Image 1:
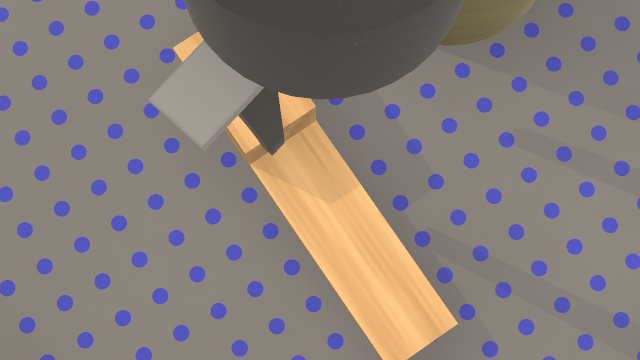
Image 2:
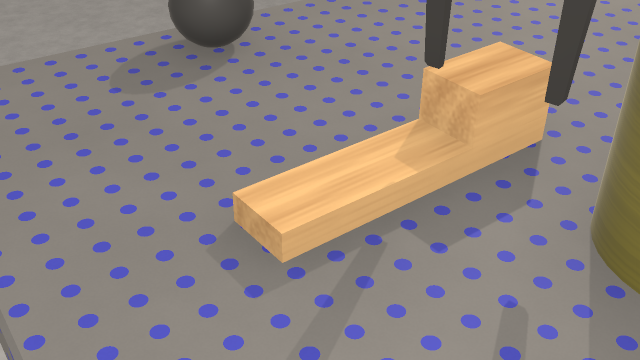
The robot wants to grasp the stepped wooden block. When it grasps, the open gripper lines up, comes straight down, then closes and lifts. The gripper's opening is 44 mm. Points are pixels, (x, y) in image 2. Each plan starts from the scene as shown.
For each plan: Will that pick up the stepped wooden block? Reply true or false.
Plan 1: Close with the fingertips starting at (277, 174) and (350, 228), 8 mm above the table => true
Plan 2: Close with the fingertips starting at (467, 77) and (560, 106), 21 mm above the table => true
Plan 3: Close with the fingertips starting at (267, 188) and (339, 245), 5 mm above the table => true
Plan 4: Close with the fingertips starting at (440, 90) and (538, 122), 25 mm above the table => false
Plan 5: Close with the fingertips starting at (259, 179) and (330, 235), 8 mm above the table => true
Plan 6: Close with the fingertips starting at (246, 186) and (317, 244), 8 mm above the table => true
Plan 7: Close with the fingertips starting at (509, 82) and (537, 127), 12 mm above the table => false
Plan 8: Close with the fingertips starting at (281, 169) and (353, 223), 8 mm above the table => true
